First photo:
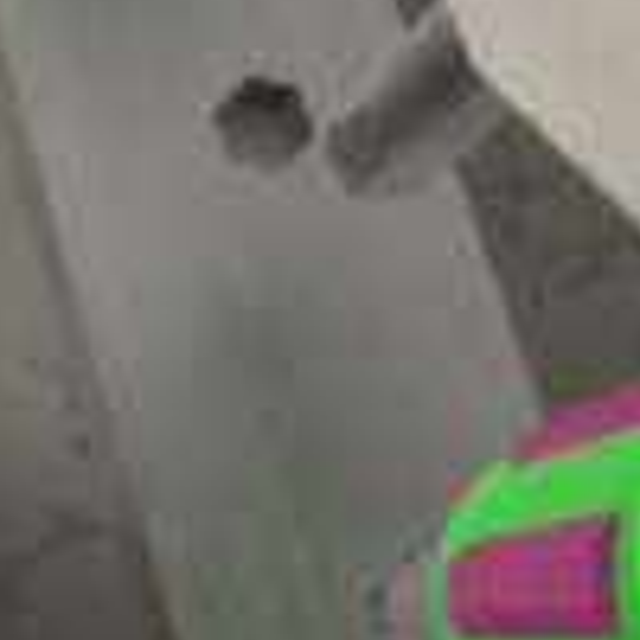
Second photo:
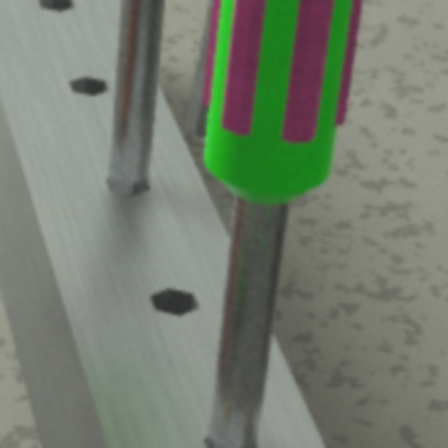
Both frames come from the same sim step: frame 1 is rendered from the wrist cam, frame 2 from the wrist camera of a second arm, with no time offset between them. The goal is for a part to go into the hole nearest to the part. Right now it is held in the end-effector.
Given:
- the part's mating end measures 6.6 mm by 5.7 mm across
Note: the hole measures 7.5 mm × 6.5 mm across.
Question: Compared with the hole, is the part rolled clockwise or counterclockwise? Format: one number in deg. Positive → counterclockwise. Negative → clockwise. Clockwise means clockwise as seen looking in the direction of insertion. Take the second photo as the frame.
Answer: 10
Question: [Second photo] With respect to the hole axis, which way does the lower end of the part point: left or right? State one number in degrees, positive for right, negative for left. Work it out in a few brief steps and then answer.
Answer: Lower end at (209, 131)
10 mm back along its center line: (222, 63)
If it were straight, that would be at (216, 62)
The difference has a component of 6.2 px right
At about 7.85 px/mm, that's 6.2 / 7.85 = 0.8 mm
Its rear end leans asin(0.8 / 10) = 5° that way, so its lower end points left
Answer: -5
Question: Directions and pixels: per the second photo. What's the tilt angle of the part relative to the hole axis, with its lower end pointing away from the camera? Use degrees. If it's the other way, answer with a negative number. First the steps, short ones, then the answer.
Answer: Lower end at (209, 131)
10 mm back along its center line: (222, 63)
If it were straight, that would be at (216, 62)
The difference has a component of 0.3 px toward the camera
At about 3.39 px/mm, that's 0.3 / 3.39 = 0.1 mm
Its rear end leans asin(0.1 / 10) = 1° that way, so its lower end points away from the camera
Answer: 1
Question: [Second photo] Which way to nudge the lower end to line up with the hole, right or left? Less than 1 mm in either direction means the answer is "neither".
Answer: Left
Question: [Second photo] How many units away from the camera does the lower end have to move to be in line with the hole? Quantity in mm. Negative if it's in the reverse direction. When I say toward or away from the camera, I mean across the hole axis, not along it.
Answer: 8.8
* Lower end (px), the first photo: (377, 148)
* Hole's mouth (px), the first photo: (264, 124)
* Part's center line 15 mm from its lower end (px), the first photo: (449, 84)
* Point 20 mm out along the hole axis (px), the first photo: (300, 52)
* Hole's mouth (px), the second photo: (174, 302)
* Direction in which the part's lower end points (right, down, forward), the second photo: [-0.14, 0.82, 0.56]
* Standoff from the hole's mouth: 32.3 mm
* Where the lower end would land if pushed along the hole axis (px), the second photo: (187, 337)
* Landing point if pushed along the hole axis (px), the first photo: (302, 247)
